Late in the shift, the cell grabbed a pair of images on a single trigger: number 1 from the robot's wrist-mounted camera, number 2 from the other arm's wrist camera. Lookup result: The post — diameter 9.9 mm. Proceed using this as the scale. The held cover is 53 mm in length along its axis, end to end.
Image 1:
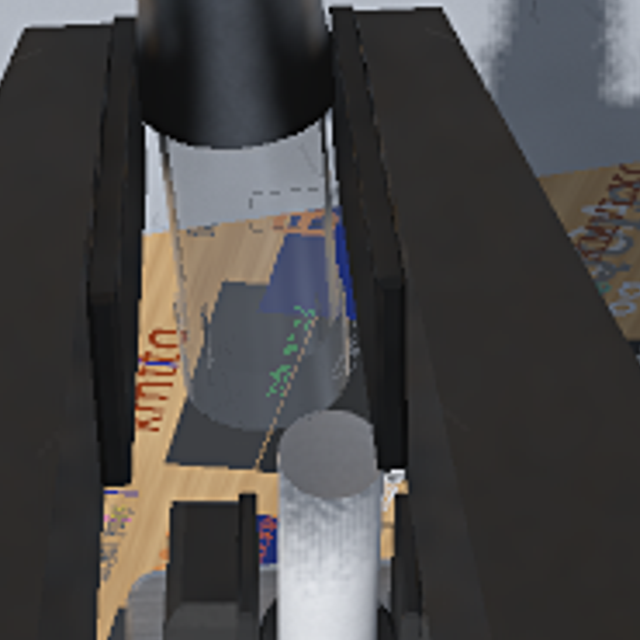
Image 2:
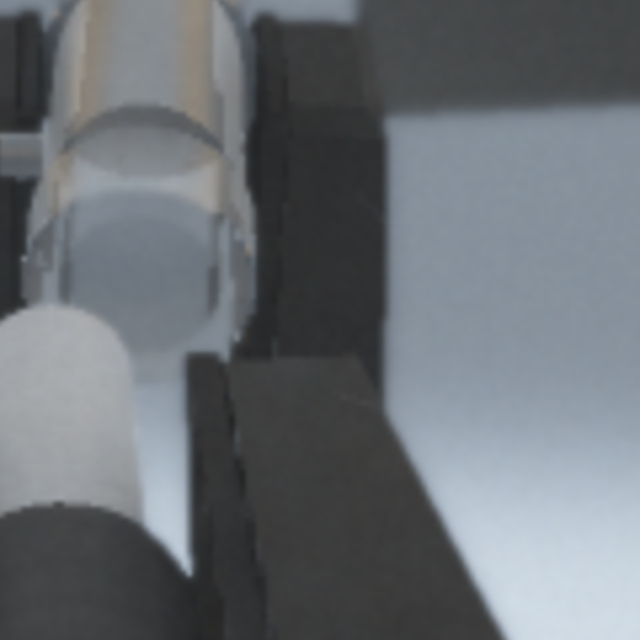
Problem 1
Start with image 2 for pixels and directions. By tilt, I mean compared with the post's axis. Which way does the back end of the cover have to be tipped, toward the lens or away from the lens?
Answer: Away from the lens

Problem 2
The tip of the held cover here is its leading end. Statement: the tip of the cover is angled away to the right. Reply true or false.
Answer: false

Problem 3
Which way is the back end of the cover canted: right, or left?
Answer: It's canted right.

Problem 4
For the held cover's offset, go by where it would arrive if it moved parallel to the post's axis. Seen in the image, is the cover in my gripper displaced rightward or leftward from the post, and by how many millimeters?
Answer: Rightward, 6 mm

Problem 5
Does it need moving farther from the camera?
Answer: Yes.

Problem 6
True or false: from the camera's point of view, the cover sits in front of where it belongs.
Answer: True

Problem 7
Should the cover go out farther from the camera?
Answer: Yes
